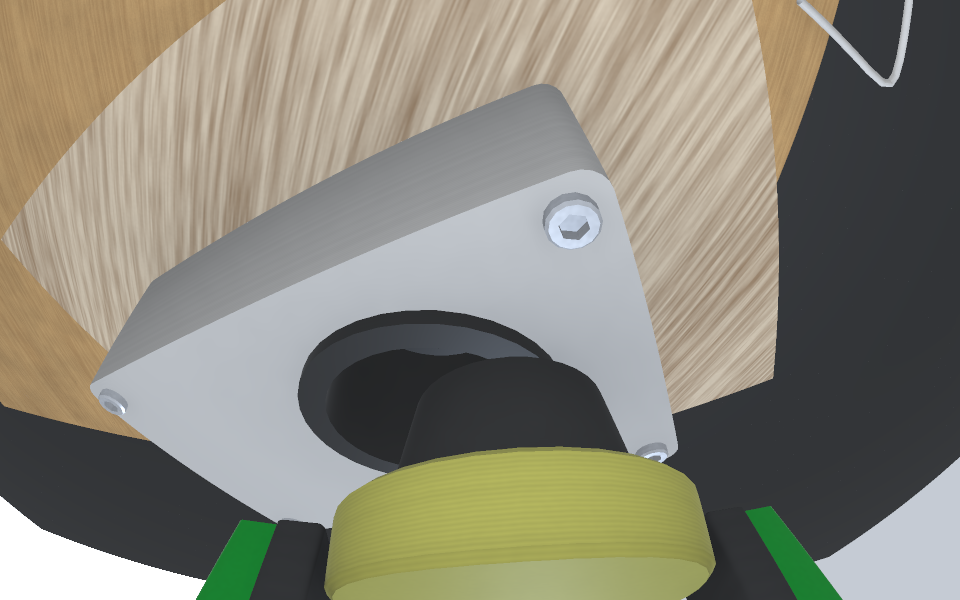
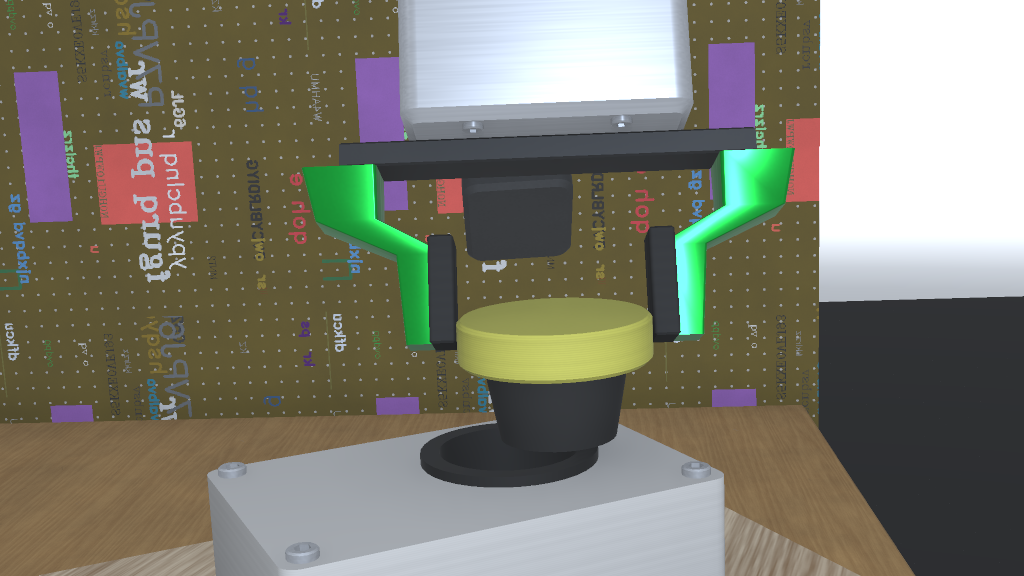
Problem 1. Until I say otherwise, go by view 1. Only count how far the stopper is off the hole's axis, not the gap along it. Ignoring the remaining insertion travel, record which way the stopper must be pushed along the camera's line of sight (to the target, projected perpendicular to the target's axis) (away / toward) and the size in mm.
Away, 3 mm
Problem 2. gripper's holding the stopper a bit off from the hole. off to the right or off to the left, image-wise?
to the right
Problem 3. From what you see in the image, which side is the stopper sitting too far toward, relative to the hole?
The right
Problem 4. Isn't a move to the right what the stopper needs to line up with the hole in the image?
No
